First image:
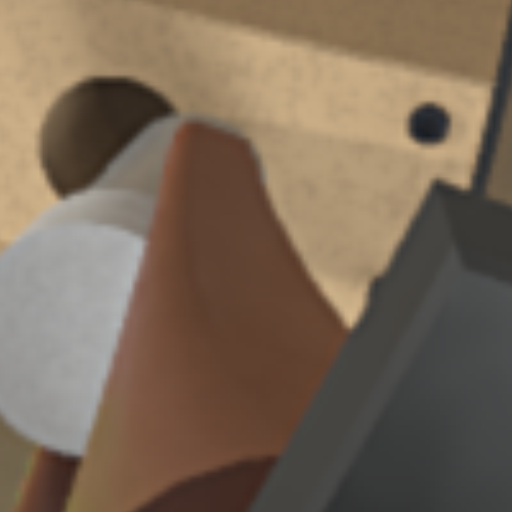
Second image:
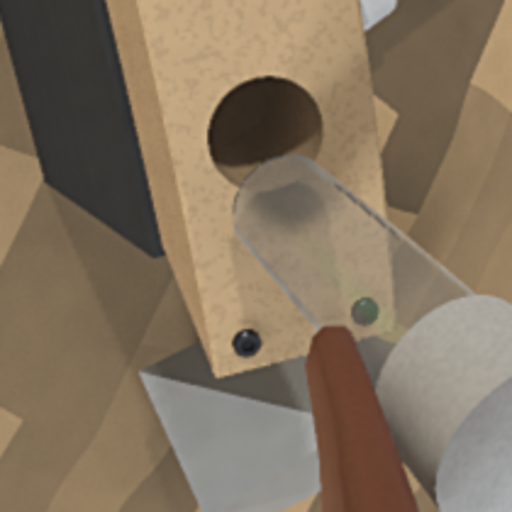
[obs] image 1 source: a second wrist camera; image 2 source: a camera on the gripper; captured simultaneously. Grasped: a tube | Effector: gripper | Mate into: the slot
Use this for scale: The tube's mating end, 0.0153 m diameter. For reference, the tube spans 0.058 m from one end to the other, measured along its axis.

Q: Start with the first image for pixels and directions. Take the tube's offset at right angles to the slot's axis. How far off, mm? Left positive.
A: -9 mm
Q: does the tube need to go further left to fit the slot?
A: yes
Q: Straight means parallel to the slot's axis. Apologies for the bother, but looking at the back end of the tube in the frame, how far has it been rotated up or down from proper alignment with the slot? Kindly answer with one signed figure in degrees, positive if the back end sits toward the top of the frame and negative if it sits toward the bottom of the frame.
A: +5.7°
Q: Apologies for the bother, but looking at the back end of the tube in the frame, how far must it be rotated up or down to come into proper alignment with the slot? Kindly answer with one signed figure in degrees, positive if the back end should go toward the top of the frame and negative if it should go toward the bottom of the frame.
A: -5.7°
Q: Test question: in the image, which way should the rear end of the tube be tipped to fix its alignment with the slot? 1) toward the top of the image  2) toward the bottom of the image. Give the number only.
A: 2
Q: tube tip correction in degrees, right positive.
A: 4.0
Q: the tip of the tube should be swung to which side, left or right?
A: right
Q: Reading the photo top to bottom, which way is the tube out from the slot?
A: Toward the bottom
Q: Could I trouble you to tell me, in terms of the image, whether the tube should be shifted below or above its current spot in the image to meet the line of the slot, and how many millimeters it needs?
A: Above, 2 mm
